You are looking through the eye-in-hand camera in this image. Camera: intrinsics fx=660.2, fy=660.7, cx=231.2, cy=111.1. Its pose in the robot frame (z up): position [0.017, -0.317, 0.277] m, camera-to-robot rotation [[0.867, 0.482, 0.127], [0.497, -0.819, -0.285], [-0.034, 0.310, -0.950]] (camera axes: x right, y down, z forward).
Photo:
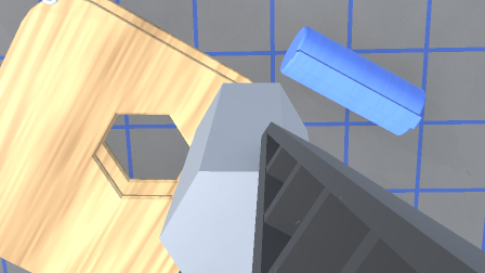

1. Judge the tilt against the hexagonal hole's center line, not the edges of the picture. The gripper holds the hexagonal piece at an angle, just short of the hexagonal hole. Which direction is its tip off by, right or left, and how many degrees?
Right, 2 degrees

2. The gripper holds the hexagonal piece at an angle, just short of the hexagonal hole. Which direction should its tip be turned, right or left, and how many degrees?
Left, 2 degrees

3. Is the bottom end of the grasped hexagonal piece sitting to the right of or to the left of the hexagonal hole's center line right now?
Right

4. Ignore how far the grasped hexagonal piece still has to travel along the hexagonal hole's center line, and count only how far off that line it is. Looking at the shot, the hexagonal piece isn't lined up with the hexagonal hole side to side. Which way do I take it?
Left

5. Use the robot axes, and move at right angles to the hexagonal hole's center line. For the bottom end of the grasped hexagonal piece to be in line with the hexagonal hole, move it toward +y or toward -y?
-y

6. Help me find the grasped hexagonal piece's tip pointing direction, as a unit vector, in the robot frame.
[0.03, -0.02, -1.00]

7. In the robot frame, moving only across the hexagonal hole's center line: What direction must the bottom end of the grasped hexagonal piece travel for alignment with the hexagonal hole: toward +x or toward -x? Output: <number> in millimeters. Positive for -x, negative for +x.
27

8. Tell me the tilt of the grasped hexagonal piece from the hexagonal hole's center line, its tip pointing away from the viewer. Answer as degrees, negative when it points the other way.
1

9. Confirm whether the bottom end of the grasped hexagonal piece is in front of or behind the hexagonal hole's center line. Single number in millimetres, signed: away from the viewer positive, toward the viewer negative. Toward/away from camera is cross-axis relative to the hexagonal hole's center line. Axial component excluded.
-27

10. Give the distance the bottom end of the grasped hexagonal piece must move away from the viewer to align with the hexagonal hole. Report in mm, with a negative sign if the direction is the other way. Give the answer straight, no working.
27
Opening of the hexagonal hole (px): [145, 157]
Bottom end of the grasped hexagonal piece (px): [251, 129]
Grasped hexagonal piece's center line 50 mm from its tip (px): [247, 182]
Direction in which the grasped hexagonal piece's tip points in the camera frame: [0.05, -0.28, 0.96]
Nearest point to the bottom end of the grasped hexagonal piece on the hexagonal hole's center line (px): [137, 174]
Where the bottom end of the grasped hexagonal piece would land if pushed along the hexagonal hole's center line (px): [251, 114]
